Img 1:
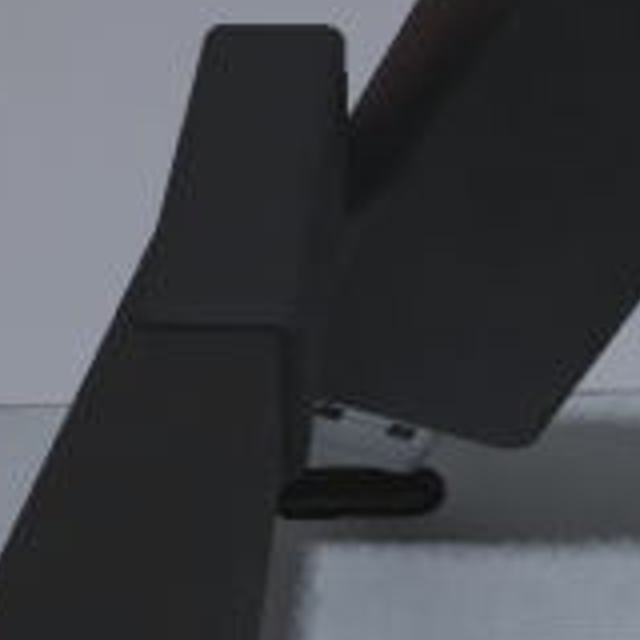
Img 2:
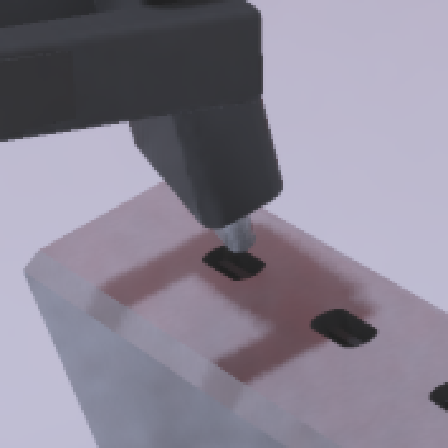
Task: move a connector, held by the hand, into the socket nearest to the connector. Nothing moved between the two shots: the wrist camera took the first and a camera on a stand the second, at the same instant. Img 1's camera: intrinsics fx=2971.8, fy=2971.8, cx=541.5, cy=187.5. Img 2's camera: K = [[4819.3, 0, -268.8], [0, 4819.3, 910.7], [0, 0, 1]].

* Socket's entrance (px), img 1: [355, 492]
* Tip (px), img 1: [341, 439]
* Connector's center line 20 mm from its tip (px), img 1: [506, 191]
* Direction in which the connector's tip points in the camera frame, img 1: [-0.41, 0.60, 0.69]
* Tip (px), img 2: [224, 222]
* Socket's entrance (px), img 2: [233, 262]
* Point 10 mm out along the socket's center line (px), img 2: [192, 160]
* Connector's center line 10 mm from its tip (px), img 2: [202, 142]
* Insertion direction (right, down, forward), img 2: [0.39, 0.79, 0.47]
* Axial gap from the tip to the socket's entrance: 3.4 mm
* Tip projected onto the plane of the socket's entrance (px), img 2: [238, 257]
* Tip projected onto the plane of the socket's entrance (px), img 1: [345, 481]
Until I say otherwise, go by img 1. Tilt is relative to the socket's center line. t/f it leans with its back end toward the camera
true
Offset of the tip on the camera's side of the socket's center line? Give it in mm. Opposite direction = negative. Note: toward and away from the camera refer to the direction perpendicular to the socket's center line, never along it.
-0.7
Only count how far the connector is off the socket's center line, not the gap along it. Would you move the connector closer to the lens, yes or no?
Yes
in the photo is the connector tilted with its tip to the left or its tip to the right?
left
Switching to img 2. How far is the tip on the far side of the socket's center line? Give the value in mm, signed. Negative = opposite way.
0.7
